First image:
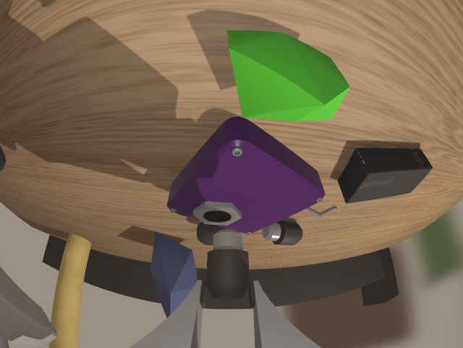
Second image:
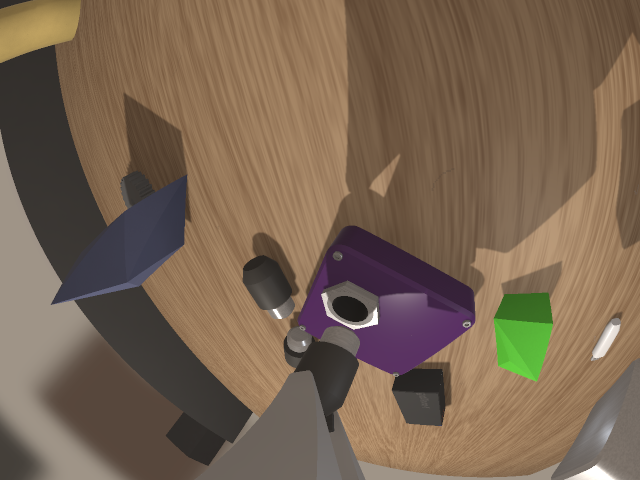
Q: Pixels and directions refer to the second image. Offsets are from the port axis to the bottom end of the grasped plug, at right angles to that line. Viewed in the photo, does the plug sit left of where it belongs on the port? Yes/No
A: No

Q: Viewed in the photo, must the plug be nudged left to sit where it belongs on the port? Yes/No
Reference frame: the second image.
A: Yes

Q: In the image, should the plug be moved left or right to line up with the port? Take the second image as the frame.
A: Left

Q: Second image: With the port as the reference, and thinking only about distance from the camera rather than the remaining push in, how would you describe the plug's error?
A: Further from the camera than the target
